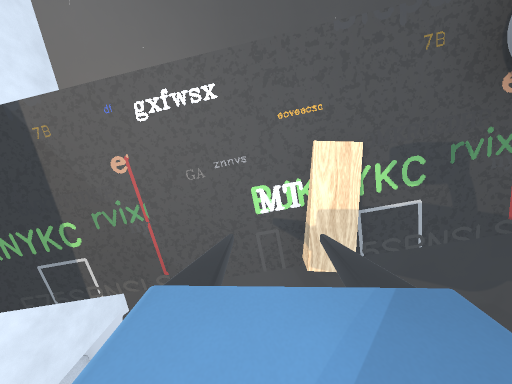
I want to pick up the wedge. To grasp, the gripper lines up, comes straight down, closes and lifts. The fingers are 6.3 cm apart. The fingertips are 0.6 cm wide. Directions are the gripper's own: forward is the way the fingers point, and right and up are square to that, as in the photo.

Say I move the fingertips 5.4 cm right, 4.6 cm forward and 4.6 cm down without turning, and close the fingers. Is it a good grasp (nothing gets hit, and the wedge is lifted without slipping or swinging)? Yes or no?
Yes
